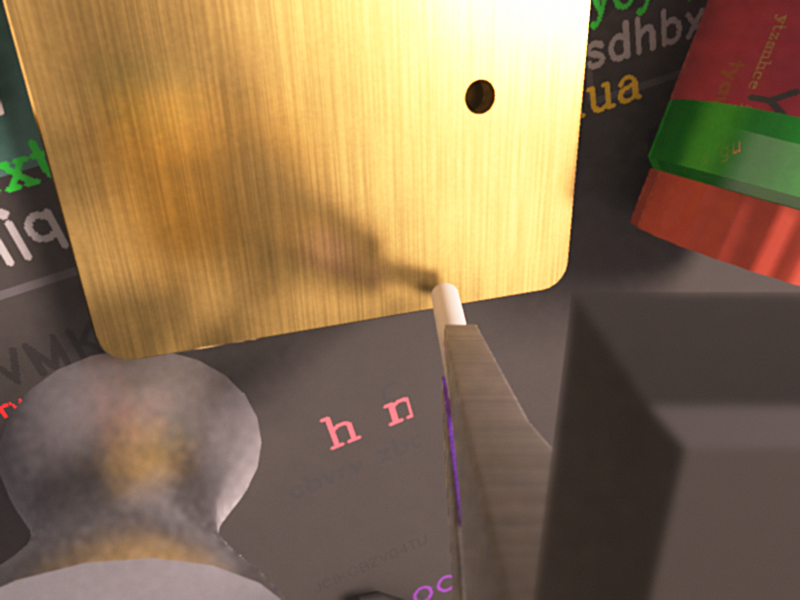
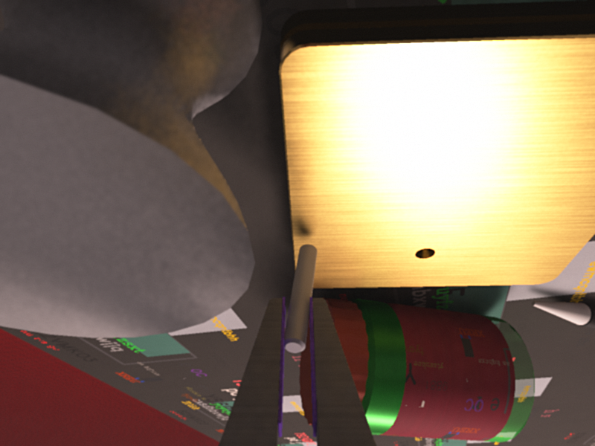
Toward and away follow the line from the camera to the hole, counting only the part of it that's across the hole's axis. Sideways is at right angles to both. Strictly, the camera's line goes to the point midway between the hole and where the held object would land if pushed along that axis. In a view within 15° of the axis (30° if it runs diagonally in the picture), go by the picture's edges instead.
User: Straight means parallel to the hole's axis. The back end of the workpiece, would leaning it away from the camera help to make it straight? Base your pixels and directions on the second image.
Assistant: Yes

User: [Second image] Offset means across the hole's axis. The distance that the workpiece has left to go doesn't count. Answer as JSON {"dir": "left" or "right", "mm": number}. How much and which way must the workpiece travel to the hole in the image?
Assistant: {"dir": "right", "mm": 34.6}

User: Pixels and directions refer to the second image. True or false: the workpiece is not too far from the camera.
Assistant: True

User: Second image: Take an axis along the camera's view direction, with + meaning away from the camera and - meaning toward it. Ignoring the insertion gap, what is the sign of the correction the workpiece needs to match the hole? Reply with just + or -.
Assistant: +

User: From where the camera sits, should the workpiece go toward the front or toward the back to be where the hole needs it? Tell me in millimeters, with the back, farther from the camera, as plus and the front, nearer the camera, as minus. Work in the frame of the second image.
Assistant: +13.8 mm

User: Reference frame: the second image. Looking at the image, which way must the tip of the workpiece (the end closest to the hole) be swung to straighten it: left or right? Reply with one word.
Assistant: left

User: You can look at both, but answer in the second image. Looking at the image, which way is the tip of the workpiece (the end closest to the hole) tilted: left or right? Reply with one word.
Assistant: right
